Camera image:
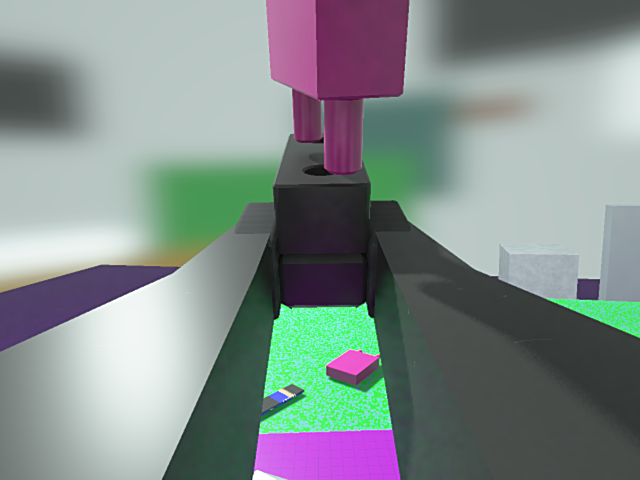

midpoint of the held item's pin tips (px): [323, 153]
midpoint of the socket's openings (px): [321, 153]
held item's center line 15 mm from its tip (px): [321, 58]
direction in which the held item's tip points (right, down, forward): [0.02, 0.90, 0.44]
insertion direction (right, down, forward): [0.02, 0.89, 0.45]
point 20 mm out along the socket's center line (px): [319, 36]
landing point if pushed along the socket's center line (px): [323, 165]
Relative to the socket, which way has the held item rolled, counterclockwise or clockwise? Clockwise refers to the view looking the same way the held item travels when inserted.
counterclockwise
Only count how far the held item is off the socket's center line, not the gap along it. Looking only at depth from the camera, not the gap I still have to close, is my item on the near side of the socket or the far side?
It's on the near side.
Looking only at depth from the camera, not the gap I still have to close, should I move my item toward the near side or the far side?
Toward the far side.
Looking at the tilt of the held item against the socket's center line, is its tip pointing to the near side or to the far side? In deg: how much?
1° to the near side
